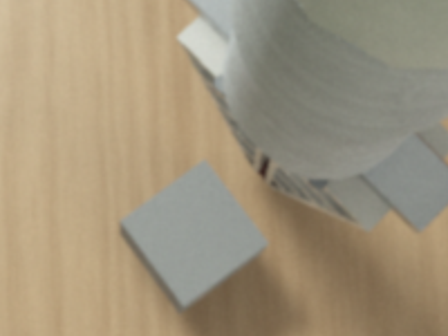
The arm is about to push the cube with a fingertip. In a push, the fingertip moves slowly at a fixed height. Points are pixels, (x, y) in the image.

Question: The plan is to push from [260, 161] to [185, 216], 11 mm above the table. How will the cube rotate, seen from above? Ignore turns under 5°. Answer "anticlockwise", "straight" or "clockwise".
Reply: anticlockwise
